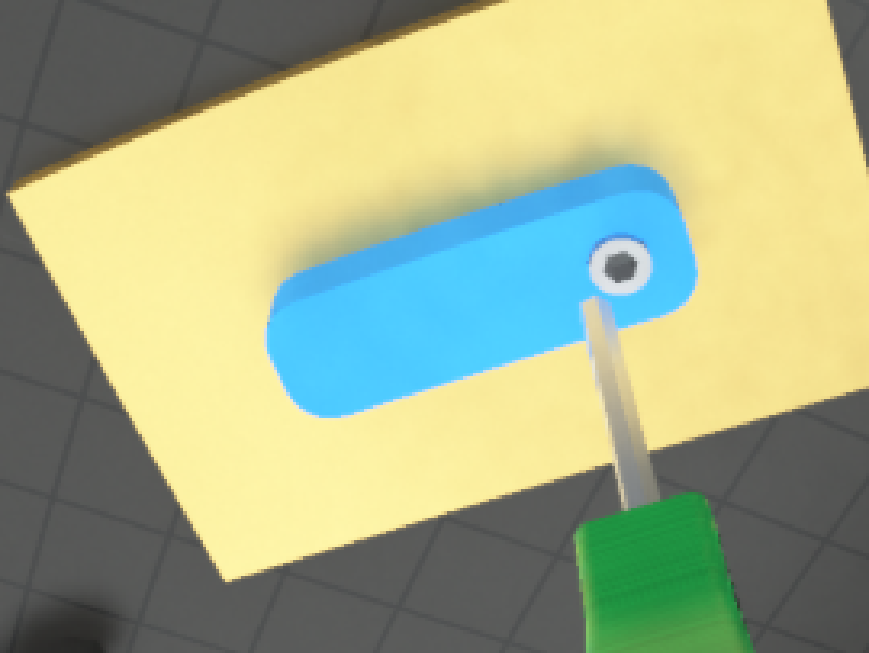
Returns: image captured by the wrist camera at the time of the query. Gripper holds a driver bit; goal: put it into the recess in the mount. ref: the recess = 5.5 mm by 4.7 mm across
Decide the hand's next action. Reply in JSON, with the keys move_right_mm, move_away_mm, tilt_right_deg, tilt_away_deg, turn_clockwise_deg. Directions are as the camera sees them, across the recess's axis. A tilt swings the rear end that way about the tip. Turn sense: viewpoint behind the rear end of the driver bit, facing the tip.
{"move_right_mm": 5.0, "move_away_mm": -0.4, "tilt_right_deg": -1, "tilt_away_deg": -8, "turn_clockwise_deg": 11}
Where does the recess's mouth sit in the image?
[620, 267]
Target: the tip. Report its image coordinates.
[594, 308]
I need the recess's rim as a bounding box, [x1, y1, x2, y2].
[603, 251, 637, 282]
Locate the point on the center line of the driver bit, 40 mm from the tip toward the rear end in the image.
[639, 495]
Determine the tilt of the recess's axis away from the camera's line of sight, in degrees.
26°
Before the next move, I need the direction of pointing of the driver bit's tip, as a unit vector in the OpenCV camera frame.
[-0.10, -0.72, 0.68]
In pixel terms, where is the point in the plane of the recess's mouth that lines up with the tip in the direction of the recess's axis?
[588, 276]
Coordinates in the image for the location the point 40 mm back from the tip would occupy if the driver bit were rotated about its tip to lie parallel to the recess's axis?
[624, 461]
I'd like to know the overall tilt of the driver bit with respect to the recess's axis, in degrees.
8°
